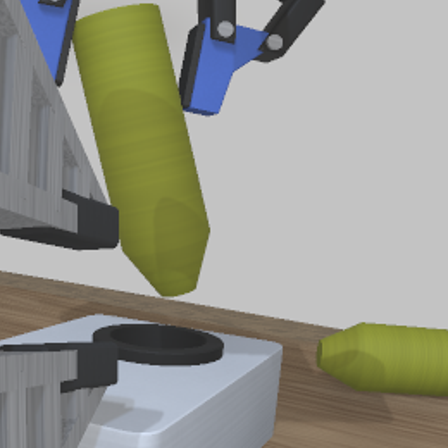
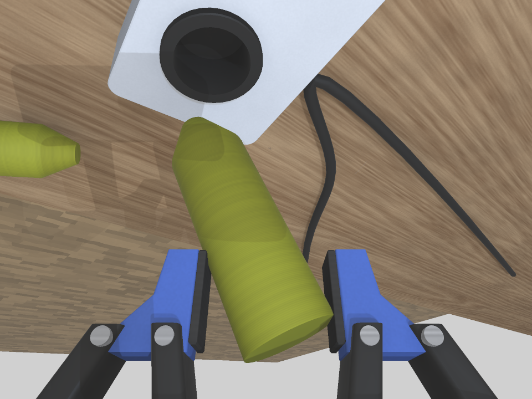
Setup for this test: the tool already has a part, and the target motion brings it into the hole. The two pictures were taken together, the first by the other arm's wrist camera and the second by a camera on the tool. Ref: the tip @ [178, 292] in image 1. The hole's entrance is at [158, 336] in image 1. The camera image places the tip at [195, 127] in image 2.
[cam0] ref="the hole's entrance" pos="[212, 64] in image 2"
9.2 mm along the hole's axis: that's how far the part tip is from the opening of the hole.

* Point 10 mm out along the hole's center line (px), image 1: [161, 300]
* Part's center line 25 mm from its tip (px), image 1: [159, 209]
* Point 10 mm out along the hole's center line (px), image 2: [213, 82]
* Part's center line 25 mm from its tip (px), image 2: [217, 176]
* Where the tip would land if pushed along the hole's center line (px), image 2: [195, 111]
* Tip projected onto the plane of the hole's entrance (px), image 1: [176, 322]
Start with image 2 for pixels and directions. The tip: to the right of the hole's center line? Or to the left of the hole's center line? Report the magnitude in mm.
6.2 mm left
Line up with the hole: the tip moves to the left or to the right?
Right
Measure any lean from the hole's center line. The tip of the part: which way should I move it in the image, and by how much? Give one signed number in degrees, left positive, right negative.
-18°
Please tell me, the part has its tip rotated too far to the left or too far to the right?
Too far to the left.
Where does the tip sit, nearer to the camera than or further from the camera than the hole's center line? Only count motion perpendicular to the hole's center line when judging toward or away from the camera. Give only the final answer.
Further
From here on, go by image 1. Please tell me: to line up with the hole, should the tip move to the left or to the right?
Left
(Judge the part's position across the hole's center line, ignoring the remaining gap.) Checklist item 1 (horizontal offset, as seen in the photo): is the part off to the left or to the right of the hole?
Right
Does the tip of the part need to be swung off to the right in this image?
No.
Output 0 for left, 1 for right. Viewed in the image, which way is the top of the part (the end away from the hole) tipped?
0
